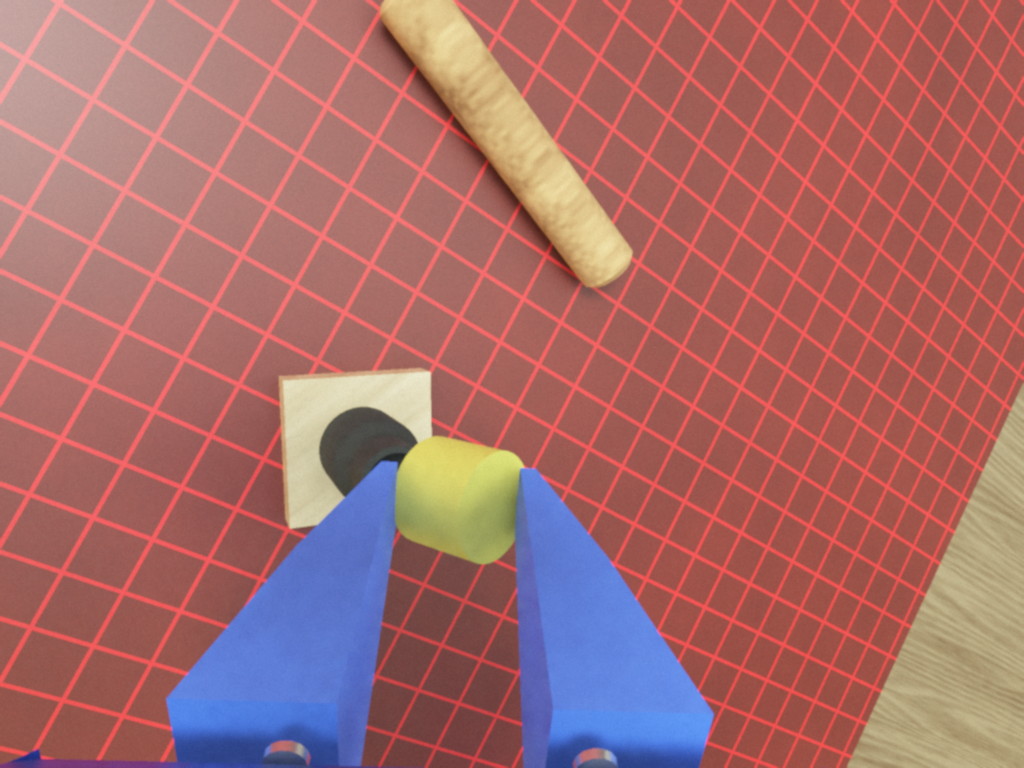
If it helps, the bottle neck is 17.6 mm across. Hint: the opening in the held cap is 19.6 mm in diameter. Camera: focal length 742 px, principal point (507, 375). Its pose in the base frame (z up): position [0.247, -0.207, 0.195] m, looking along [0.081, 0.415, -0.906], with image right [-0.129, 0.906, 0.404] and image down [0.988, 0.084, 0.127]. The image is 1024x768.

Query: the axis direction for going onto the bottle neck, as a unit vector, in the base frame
[0.00, 0.00, -1.00]

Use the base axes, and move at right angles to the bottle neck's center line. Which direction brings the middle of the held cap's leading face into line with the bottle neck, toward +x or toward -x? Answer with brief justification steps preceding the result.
Move to the right ≈ -0.4 mm, along [-0.14, 0.99, 0.00]
Move toward the bottom of the picture ≈ 5.0 mm, along [0.99, 0.14, 0.00]
x: -0.4 × -0.14 + 5.0 × 0.99 = 5.0 mm
=> +x

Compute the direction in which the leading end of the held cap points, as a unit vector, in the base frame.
[0.03, -0.48, -0.87]

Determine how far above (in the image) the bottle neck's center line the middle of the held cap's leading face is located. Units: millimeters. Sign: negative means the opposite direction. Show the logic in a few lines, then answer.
Leading end at (429, 488), bottle neck at (396, 481)
Gap along the axis ≈ 25.1 mm
Pushed straight on, it lands at (397, 461)
Its miss has a component of 19.7 px toward the top of the picture
Scale that way ≈ 3.95 px/mm
Offset = 19.7 / 3.95 = 5.0 mm
=> 5.0
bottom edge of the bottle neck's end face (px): (397, 515)
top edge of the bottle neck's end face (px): (396, 446)
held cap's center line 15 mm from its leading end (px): (483, 504)
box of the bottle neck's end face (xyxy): [361, 446, 430, 516]
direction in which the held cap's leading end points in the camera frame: [-0.80, -0.12, 0.59]
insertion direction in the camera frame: [-0.40, -0.13, 0.91]
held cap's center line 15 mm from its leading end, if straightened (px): (452, 508)
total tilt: 29°
